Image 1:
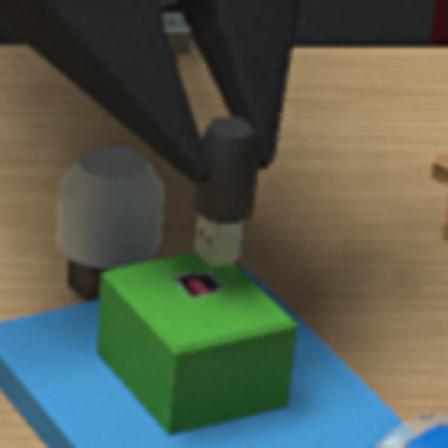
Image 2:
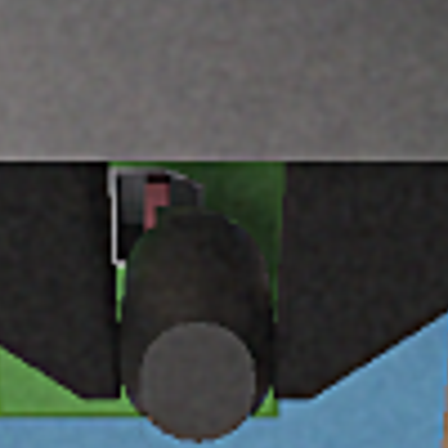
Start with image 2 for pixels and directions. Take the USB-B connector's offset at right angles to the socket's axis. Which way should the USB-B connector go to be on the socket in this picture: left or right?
left

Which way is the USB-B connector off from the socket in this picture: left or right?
right

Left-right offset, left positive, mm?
-3.7 mm
